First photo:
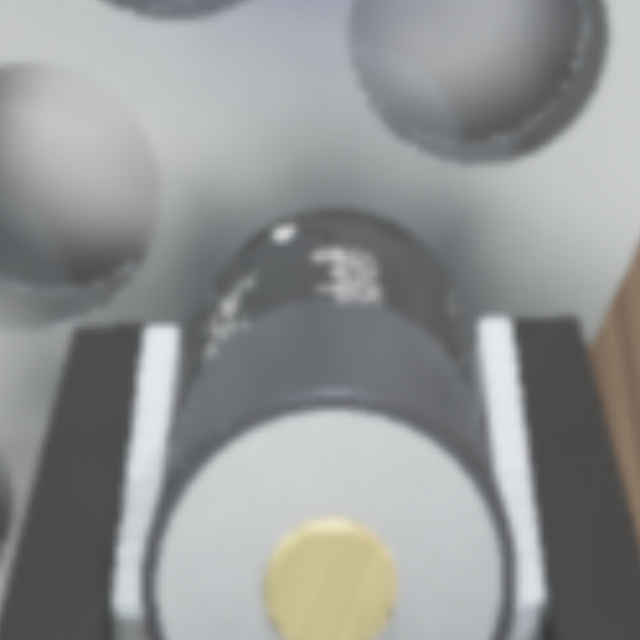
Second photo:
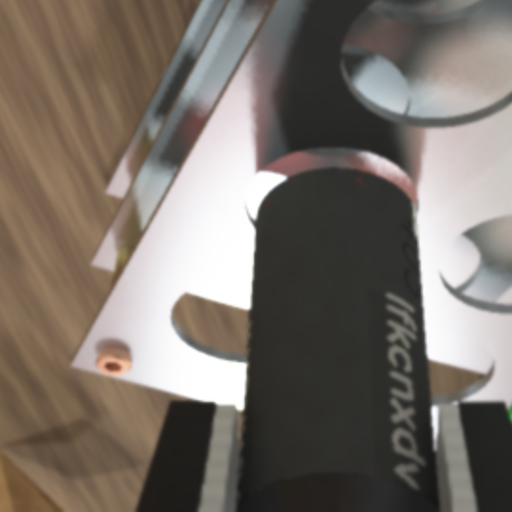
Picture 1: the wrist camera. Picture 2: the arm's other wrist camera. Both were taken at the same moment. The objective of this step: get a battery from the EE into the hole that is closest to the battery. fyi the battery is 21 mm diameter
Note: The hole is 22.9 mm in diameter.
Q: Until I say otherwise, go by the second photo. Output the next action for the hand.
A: It's lined up and straight, so guide it straight in.
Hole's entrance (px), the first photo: (334, 340)
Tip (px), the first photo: (328, 342)
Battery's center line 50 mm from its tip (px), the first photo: (329, 491)
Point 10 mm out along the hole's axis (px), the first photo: (334, 363)
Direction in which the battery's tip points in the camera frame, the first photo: [-0.09, -0.02, 1.00]
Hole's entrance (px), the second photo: (331, 207)
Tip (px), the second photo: (335, 219)
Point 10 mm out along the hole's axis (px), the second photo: (331, 269)
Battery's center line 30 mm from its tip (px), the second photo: (337, 434)
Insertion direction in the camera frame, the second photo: [0.02, -0.67, 0.74]
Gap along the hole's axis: 0.0019 m
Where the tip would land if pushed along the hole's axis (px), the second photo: (335, 208)
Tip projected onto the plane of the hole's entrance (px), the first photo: (328, 338)
